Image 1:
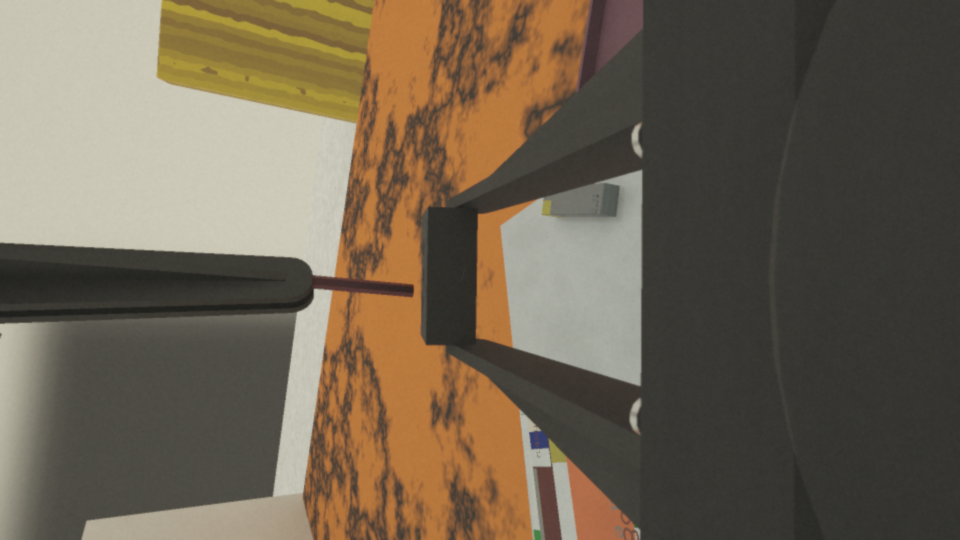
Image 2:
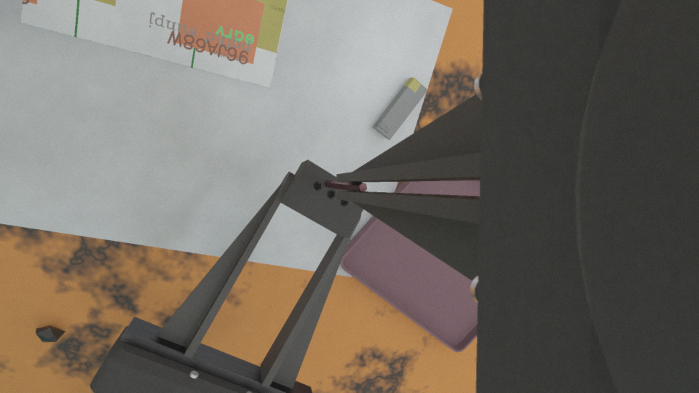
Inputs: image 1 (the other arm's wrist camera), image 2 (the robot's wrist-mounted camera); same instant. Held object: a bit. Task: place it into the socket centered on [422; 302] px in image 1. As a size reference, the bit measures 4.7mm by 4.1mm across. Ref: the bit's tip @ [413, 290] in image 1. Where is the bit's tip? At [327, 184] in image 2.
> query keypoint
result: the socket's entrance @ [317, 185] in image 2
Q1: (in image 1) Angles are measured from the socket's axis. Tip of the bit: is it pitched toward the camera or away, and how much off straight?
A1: Away, 4°
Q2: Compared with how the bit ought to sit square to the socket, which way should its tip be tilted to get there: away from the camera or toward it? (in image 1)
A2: Toward it
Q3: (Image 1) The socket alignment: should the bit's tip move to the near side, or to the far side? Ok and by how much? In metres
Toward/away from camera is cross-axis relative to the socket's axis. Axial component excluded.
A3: 0.003 m to the near side
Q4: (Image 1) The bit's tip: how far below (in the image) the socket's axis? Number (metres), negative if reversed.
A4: -0.004
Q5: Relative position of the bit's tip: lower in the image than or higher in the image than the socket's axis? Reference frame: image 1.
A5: Higher
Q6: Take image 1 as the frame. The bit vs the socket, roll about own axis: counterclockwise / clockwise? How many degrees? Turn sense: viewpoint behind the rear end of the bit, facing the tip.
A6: Hard to tell from this view: somewhere between 6° clockwise and 24° counterclockwise. I'd look again from closer, or from another side.
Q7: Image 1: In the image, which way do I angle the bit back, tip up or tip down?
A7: Tip up
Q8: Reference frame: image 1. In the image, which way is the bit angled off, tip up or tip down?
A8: Tip down
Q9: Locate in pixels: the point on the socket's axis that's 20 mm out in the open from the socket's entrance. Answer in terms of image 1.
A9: [363, 302]
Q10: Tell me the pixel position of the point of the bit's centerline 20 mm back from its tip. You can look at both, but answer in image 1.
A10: [355, 285]
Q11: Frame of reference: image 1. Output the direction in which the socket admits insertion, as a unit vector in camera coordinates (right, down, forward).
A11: [0.98, 0.01, 0.17]
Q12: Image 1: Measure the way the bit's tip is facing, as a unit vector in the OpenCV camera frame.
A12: [0.97, 0.10, 0.23]
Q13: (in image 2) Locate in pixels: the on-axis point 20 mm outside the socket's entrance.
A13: [327, 183]
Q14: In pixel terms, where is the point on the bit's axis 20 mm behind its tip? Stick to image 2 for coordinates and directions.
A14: [340, 185]
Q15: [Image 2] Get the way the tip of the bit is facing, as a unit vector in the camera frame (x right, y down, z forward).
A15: [-0.38, -0.06, 0.92]
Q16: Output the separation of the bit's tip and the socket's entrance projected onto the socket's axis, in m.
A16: 0.003
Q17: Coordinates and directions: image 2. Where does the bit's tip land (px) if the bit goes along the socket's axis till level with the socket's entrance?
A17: [326, 184]
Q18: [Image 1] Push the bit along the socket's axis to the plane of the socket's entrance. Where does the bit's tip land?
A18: [422, 291]
